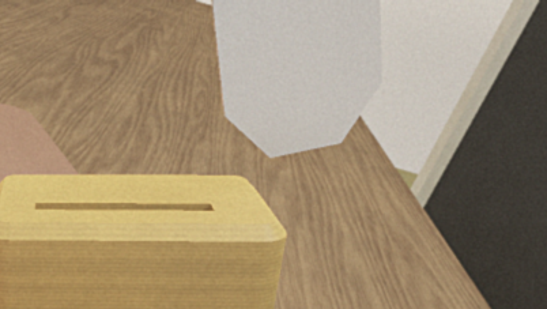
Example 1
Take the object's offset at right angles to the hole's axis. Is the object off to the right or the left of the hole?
It's off to the right.
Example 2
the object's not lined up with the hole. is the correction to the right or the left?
to the left
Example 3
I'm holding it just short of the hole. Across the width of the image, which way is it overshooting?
To the right.
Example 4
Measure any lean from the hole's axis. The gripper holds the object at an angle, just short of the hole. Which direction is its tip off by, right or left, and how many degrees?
Right, 13 degrees
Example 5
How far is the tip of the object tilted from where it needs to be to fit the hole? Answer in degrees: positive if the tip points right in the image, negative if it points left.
+13°
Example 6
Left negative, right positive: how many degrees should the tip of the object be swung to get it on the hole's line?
-13°
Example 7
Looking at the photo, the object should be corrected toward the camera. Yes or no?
Yes
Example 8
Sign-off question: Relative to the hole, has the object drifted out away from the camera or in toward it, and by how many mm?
Out away from the camera, 23.1 mm
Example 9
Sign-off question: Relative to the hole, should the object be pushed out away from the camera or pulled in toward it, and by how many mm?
In toward the camera, 23.1 mm
